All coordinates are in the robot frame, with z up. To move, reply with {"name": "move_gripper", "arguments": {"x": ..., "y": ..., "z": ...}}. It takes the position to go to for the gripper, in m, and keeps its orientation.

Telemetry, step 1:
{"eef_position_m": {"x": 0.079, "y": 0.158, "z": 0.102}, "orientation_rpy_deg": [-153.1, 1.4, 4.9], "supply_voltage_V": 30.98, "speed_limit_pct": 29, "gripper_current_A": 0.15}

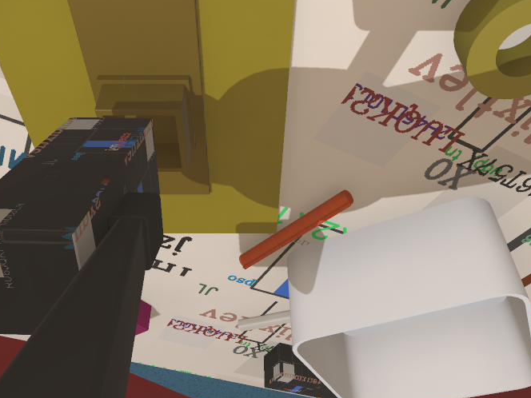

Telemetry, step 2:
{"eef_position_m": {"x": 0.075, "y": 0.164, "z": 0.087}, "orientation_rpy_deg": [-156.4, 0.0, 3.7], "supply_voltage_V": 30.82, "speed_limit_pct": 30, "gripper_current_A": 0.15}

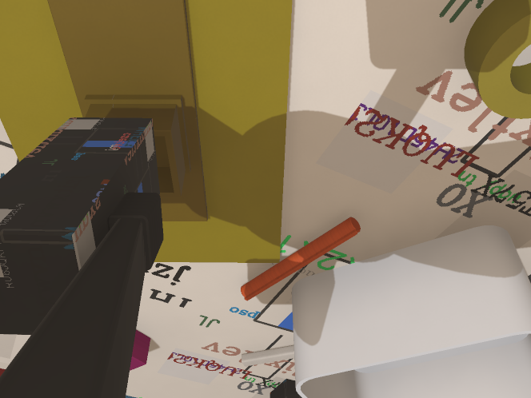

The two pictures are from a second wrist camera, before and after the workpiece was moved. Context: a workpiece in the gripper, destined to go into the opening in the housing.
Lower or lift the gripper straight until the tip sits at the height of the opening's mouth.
{"name": "move_gripper", "arguments": {"x": 0.075, "y": 0.164, "z": 0.072}}
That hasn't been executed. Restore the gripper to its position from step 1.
{"name": "move_gripper", "arguments": {"x": 0.079, "y": 0.158, "z": 0.102}}
